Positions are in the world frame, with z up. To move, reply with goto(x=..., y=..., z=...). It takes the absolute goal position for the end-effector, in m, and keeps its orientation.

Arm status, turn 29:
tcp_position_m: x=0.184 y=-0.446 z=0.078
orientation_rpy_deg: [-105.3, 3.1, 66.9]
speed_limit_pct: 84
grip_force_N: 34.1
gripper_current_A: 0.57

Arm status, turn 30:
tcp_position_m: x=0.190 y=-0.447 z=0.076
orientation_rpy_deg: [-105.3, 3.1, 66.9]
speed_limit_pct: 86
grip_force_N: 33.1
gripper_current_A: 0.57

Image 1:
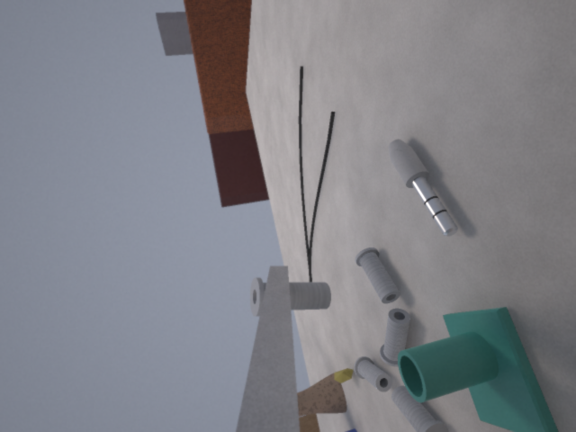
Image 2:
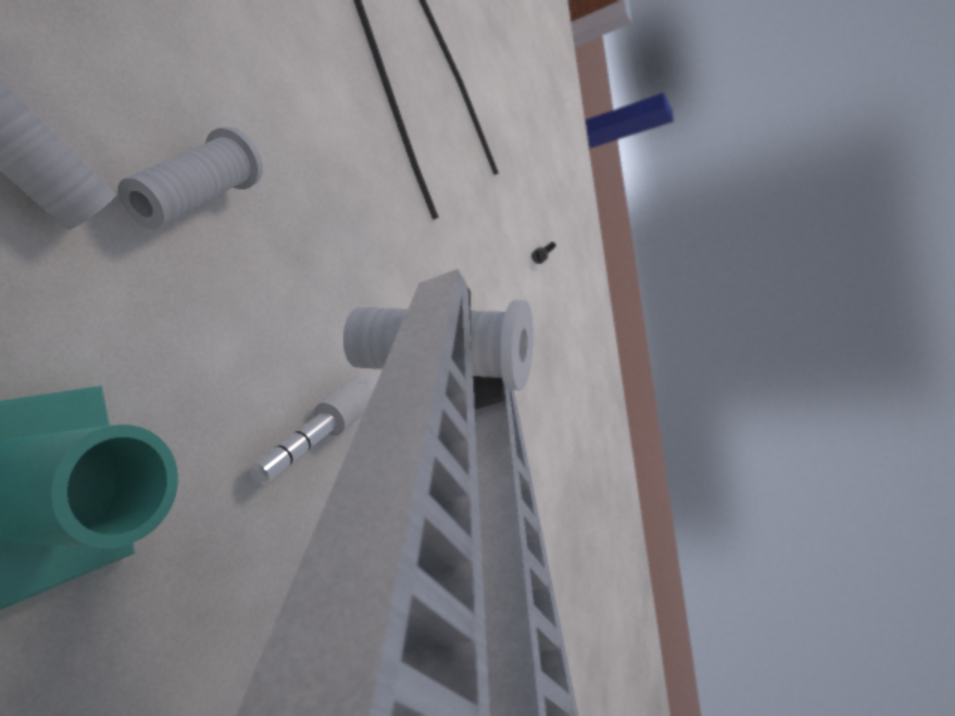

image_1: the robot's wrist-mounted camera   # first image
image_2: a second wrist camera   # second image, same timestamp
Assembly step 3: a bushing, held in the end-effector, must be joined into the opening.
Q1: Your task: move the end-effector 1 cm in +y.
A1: goto(x=0.190, y=-0.437, z=0.076)
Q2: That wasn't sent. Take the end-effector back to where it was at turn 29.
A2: goto(x=0.184, y=-0.446, z=0.078)
